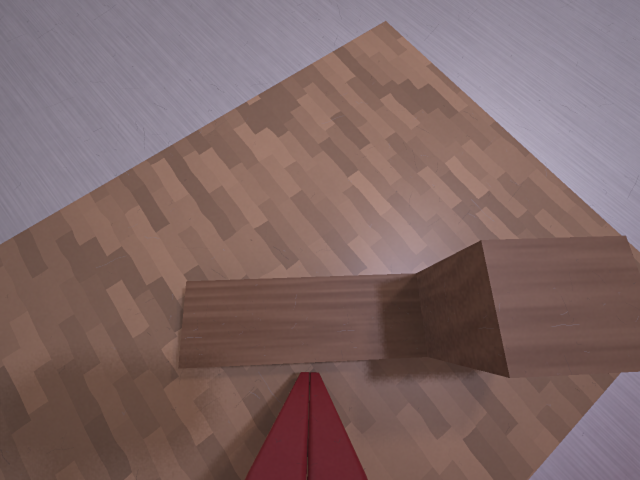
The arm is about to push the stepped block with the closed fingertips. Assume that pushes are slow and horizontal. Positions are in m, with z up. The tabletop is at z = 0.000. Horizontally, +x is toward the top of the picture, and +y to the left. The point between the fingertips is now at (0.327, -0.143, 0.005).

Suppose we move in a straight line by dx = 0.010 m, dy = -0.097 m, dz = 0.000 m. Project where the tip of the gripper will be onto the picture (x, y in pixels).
(505, 356)

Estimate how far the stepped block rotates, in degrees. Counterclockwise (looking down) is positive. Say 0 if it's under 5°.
0

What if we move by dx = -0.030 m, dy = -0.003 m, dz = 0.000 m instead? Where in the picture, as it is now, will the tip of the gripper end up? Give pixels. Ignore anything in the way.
(314, 451)
